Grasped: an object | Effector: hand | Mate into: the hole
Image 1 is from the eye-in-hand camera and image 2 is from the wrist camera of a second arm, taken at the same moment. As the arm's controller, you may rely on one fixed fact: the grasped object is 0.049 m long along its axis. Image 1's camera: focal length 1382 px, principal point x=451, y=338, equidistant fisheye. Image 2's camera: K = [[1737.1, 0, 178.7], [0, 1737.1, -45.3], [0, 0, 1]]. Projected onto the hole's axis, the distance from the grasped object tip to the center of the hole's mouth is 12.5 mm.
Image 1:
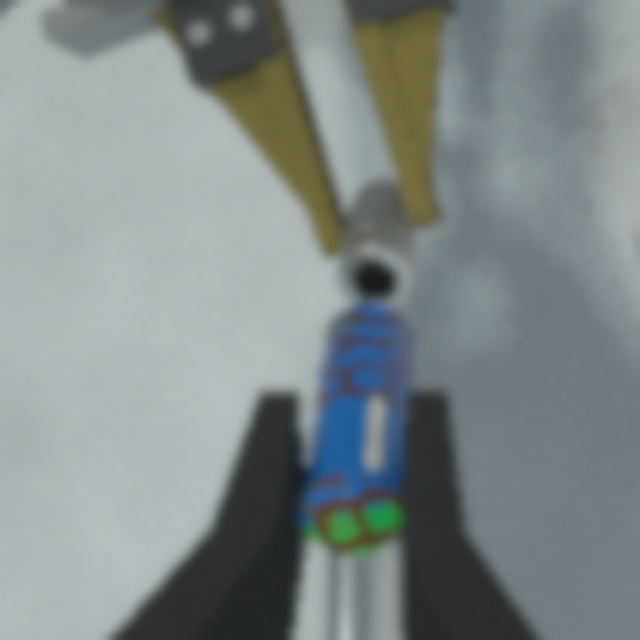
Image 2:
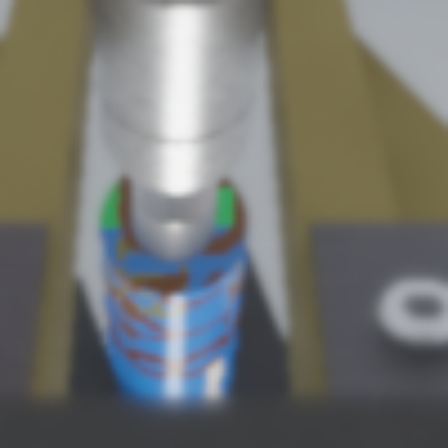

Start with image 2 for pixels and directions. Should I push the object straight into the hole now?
Yes. It's lined up and straight, so push it straight in.
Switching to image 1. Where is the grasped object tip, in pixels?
x=371, y=319
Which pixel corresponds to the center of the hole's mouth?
x=375, y=280
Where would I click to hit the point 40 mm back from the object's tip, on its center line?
x=356, y=470
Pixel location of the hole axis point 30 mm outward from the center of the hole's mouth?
x=364, y=377
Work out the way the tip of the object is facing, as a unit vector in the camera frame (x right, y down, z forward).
[0.00, -0.48, 0.88]
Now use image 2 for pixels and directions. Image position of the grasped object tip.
x=174, y=187
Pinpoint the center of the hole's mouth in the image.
x=175, y=123
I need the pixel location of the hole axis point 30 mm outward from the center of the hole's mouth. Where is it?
x=172, y=267
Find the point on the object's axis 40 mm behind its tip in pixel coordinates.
x=170, y=346
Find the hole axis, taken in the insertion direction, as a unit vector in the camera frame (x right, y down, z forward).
[0.01, -0.53, -0.85]
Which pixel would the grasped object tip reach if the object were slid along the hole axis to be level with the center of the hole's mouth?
x=176, y=121
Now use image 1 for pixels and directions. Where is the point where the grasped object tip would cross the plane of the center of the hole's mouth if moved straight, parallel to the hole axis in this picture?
x=375, y=281
